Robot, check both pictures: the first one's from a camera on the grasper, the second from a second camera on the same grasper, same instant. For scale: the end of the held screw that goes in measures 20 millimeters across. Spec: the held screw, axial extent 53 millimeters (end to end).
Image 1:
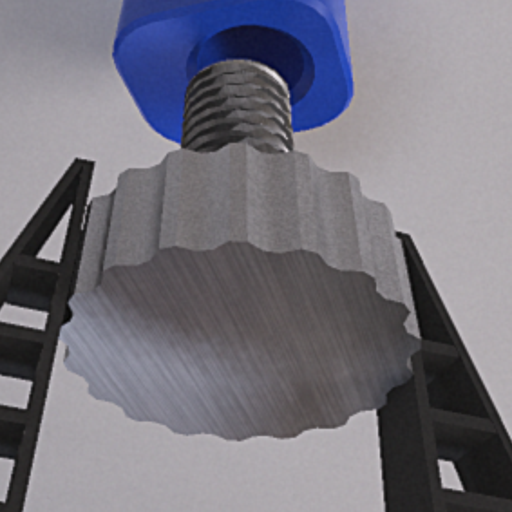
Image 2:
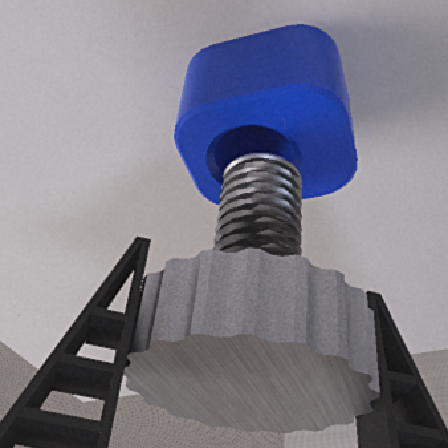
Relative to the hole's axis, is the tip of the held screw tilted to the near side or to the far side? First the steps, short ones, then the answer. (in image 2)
If it were straight, the held screw would be seen about 44° from end-on
It's seen about 49° from end-on
Its back end leans 49 - 44 = 5° to the far side, so its tip points to the near side
Final answer: near side

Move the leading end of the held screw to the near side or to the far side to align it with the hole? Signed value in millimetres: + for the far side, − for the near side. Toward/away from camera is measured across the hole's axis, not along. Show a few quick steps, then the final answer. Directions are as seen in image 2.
Image 2: tip at [262, 177], hole at [253, 161]
Image 1: tip at [236, 97], hole at [249, 72]
Let g be the gap along the axis, d the offset away from image 2's camera, and s the offset to the right in image 2
s ≈ 2.3 mm
In image 2 it looks 3.9 mm out along the axis: 0.68 g + 0.73 d - 0.01 s = 3.9
In image 1 it looks 4.6 mm out along the axis: 0.7 g - 0.72 d - 0.01 s = 4.6
Solving: g = 6.2 mm, d = -0.4 mm
Final answer: 0.4
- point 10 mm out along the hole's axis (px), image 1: [248, 111]
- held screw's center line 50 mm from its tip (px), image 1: [236, 337]
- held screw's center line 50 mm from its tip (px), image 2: [247, 377]
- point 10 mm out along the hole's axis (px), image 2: [252, 189]
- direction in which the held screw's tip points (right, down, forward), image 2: [0.11, -0.75, 0.65]
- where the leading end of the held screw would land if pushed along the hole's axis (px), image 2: [262, 160]
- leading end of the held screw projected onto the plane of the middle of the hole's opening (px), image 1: [237, 73]

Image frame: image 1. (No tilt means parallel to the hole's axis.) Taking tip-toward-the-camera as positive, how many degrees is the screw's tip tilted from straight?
-5 degrees
